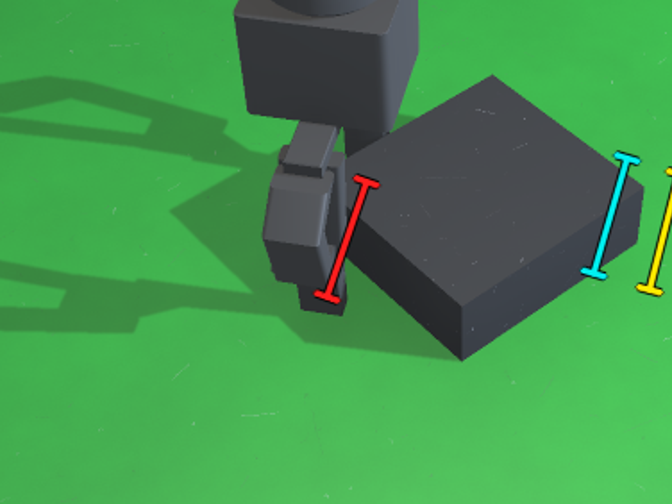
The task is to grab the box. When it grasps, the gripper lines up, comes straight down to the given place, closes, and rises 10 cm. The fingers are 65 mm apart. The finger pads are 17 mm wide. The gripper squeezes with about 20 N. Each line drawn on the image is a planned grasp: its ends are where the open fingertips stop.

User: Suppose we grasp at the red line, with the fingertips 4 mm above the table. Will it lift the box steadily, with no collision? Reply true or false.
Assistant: false
